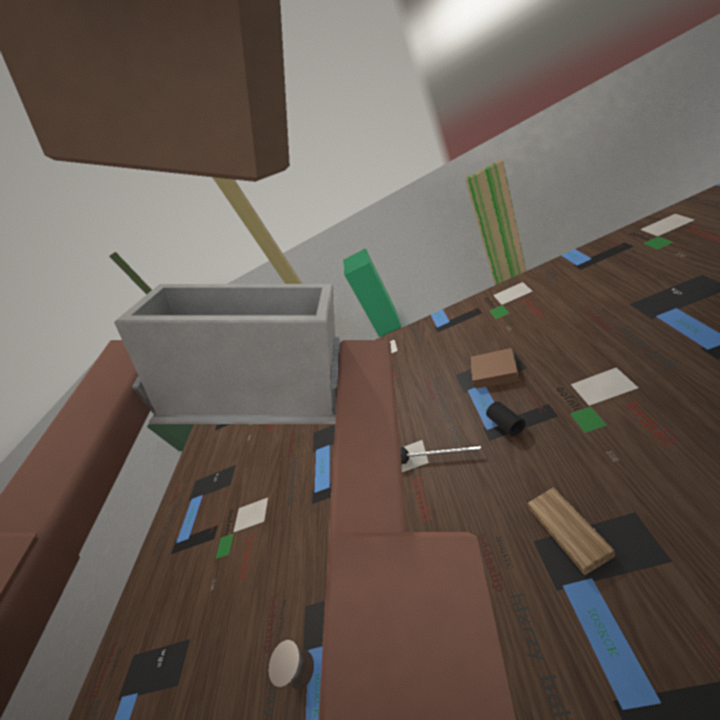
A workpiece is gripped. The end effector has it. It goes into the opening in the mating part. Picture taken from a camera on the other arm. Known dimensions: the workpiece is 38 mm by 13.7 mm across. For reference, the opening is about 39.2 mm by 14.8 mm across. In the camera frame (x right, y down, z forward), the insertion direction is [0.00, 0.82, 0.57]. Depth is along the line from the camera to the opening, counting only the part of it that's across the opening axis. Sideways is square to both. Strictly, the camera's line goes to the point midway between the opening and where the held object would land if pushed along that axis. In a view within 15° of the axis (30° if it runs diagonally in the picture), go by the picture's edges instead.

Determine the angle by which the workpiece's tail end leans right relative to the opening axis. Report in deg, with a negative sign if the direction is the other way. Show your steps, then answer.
Leading end at (174, 165)
10 mm back along its center line: (157, 94)
If it were straight, that would be at (154, 94)
The difference has a component of 2.7 px right
At about 6.93 px/mm, that's 2.7 / 6.93 = 0.4 mm
Its tail end leans asin(0.4 / 10) = 2° that way, so its leading end points left
So: +2
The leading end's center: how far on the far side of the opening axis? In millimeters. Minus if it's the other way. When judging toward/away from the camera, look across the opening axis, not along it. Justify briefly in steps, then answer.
Leading end at (174, 165), opening at (234, 300)
Gap along the axis ≈ 27.2 mm
Pushed straight in, it lands at (211, 305)
Its miss has a component of 1.6 px towards the camera
Scale that way ≈ 1.83 px/mm
Offset = 1.6 / 1.83 = 0.9 mm
So: -0.9
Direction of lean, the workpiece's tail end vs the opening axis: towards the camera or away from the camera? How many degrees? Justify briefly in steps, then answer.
If it were straight, the workpiece would be seen about 85° from end-on
It's seen about 82° from end-on
Its tail end leans 85 - 82 = 3° towards the camera, so its leading end points away from the camera
So: 3° towards
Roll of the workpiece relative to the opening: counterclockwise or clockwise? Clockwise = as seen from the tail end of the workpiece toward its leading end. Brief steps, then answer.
Across its leading end, its midline runs from (84, 156) to (271, 175)
Matched to the opening, that would run from (68, 159) to (277, 172)
So it's rolled about 12° clockwise
So: Clockwise
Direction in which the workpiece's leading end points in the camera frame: [-0.06, 0.80, 0.60]
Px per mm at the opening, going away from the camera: 1.8
